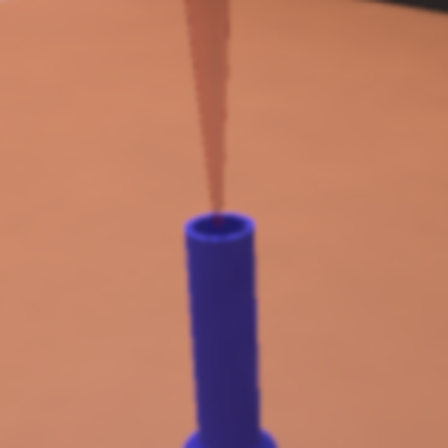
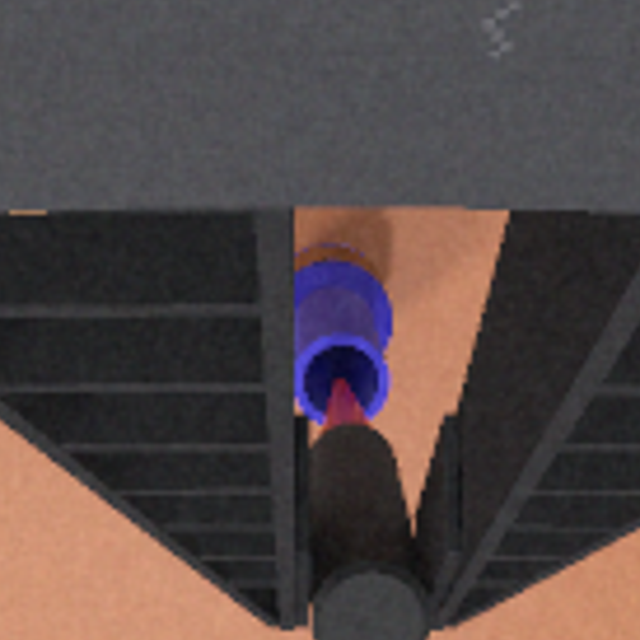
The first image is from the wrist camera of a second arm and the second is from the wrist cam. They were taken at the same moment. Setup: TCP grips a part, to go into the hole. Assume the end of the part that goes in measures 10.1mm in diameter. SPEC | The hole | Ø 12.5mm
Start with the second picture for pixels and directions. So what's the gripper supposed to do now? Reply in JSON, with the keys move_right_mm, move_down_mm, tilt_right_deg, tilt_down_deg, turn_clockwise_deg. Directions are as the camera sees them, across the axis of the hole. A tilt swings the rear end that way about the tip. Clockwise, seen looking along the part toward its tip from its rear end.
{"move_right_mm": 0.2, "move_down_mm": -0.4, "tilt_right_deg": 0, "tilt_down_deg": 0, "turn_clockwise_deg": 0}
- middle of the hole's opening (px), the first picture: (219, 225)
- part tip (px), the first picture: (218, 224)
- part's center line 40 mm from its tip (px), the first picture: (209, 47)
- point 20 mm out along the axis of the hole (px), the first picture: (215, 140)
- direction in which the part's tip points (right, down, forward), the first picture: [0.07, 0.90, 0.43]
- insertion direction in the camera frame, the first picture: [0.07, 0.90, 0.43]
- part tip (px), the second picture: (340, 384)
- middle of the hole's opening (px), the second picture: (341, 381)
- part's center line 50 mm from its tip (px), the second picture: (349, 456)
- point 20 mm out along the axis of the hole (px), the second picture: (344, 407)
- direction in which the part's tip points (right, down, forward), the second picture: [0.00, -0.30, 0.96]
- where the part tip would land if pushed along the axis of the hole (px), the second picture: (340, 384)
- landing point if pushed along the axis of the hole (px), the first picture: (218, 225)
